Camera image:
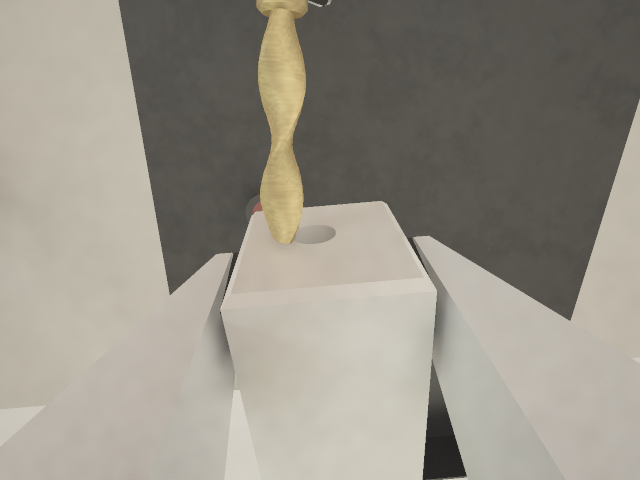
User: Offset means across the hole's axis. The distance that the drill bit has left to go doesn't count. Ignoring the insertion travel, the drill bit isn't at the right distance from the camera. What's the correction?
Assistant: Move it farther from the camera.
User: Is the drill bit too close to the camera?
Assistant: Yes.
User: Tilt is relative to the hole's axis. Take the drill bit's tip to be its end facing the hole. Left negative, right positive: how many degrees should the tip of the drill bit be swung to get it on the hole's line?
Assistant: 7°
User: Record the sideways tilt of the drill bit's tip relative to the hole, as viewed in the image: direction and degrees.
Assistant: Left, 7°
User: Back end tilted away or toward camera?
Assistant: away
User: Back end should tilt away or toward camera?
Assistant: toward
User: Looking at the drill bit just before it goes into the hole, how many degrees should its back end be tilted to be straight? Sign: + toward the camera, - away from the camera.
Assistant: +6°
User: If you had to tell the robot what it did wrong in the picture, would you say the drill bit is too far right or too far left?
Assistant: I'd say it's too far left.
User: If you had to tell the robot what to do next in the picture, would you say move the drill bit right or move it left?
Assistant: I'd say move it right.
